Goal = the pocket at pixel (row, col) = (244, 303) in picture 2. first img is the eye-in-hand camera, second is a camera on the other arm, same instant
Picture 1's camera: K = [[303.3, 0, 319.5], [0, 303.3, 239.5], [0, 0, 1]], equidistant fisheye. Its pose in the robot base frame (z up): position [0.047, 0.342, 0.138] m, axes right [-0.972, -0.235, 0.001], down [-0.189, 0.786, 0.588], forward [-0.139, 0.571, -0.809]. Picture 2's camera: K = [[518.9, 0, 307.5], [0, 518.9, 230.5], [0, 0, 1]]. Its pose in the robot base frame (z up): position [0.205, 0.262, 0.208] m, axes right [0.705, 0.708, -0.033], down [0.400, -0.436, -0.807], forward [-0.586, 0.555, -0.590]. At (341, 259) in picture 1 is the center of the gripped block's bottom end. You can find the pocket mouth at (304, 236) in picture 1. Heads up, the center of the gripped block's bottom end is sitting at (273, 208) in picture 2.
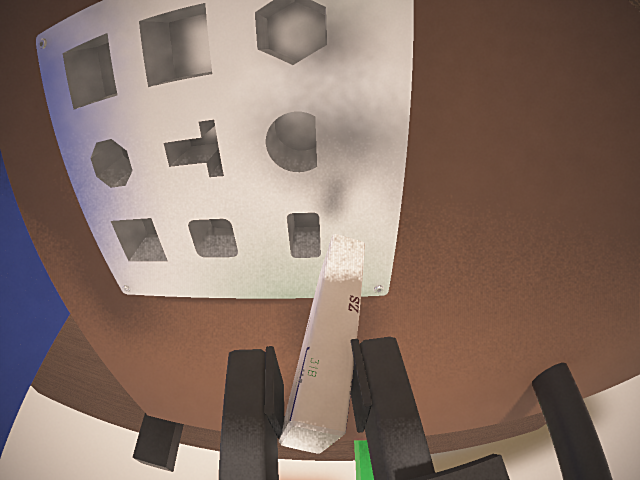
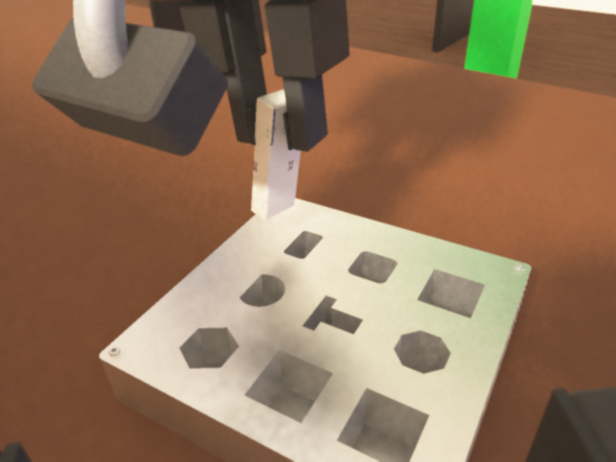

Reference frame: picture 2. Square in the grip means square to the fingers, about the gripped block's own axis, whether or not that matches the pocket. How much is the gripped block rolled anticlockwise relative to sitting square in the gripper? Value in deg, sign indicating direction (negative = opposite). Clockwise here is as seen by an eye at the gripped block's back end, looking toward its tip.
-15
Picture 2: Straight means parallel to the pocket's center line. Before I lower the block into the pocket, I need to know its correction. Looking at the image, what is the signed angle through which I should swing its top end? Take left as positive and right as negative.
8°
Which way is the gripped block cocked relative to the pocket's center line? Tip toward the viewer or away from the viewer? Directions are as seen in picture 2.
Away
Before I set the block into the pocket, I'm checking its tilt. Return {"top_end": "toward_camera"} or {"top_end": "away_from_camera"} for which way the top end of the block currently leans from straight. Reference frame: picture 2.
{"top_end": "toward_camera"}
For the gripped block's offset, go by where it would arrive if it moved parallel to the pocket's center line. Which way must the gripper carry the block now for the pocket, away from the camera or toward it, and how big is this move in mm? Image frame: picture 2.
Toward the camera, 3 mm.
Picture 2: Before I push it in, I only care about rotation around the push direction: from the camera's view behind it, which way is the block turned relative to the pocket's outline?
Clockwise
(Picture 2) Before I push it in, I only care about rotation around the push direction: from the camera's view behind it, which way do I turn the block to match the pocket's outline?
Counterclockwise
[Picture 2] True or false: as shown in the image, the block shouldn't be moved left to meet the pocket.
True
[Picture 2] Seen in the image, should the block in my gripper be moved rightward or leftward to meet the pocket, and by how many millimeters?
Rightward, 15 mm
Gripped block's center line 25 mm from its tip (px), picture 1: (332, 312)
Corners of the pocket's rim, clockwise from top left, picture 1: (286, 213), (319, 212), (321, 257), (291, 258)
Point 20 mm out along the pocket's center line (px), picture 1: (302, 266)
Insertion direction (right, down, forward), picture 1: [0.00, -0.59, 0.81]
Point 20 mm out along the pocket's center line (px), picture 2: (302, 214)
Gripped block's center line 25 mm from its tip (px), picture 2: (276, 169)
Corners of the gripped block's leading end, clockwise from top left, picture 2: (252, 210), (280, 196), (293, 205), (265, 220)
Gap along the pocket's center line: 23 mm
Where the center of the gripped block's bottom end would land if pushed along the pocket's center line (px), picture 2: (276, 242)
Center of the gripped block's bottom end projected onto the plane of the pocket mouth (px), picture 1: (338, 224)
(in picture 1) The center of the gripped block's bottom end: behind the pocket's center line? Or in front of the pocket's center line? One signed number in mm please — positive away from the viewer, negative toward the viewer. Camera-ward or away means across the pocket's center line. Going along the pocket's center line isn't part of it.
-6
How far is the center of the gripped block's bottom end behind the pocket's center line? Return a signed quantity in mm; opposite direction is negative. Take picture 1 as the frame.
-6
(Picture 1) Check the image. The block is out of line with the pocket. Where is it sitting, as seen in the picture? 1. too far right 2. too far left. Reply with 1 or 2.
1
